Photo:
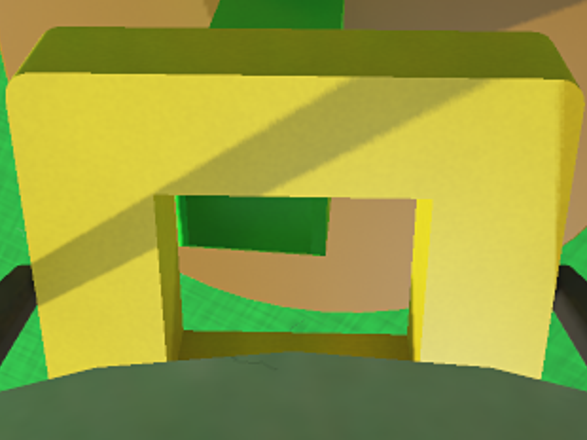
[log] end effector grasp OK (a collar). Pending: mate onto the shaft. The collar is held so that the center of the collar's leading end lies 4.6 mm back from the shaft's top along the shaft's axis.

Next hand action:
Swing the collar's tail end 4° to the left and 3° further from the camera, pivoting on its leading end. Shift the collar 7.2 mm to the left. Then slide it straight on.
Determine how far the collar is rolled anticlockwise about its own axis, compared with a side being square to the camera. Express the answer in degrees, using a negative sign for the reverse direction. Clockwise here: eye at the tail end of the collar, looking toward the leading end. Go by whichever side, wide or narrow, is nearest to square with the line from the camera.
2
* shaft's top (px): (248, 200)
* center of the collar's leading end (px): (295, 241)
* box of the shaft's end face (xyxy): [182, 143, 312, 253]
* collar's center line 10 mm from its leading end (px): (293, 291)
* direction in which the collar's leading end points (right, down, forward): [0.03, -0.42, 0.91]
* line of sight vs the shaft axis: 38°
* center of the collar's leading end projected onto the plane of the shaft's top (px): (298, 219)
